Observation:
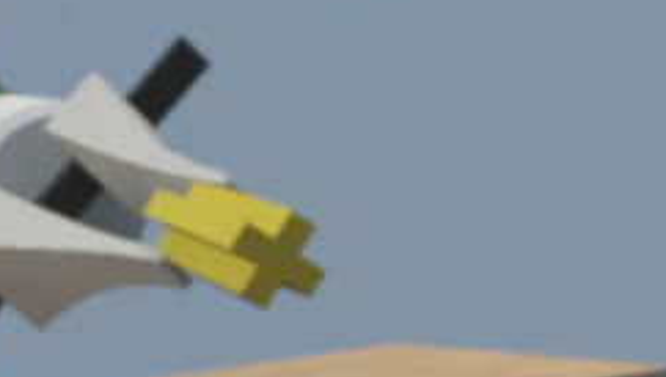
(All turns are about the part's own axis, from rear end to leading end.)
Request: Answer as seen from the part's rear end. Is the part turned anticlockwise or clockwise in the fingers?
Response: clockwise
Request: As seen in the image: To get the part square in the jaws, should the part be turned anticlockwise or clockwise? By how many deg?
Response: 10 deg clockwise
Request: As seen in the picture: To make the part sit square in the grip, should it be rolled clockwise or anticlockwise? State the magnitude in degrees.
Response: 10 deg clockwise
